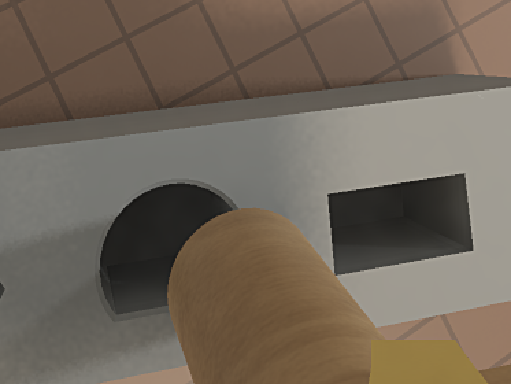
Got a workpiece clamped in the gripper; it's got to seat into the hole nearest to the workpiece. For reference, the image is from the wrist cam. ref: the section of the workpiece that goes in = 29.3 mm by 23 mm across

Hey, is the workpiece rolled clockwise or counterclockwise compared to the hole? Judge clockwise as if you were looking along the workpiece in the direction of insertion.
Clockwise
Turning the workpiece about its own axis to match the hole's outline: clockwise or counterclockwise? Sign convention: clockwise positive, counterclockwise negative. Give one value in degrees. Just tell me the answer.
-2
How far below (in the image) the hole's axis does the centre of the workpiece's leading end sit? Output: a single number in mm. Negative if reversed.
3.1
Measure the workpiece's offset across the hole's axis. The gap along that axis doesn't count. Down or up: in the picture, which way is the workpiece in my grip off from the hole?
down
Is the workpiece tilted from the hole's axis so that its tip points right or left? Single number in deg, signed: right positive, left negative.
-3
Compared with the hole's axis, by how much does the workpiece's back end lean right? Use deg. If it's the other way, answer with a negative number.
3
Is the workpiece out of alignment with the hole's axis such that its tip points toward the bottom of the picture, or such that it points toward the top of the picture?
Up
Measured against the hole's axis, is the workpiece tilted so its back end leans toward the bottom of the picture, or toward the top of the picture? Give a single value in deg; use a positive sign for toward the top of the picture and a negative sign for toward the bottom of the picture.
-10
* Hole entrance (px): [175, 260]
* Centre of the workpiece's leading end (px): [242, 283]
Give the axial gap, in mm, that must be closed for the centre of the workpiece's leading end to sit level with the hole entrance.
Unclear when looking along the axis: about 0 to 17 mm. A look from the side would settle it.
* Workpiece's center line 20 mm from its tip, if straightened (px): [263, 310]
